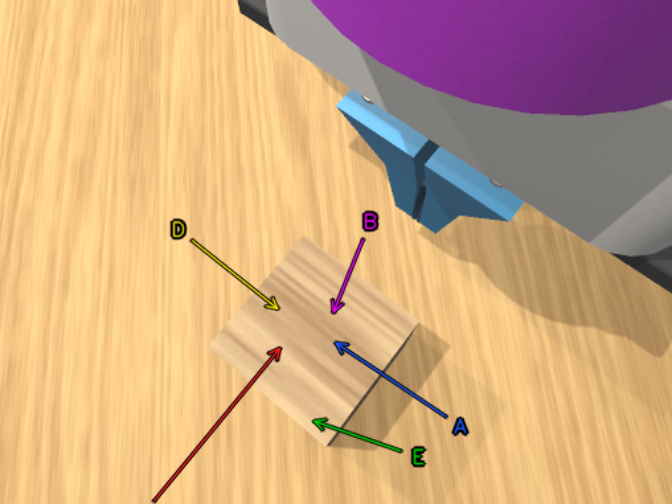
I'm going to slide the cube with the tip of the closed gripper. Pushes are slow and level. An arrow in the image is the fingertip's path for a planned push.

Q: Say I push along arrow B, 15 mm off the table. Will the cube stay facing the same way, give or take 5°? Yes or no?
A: Yes
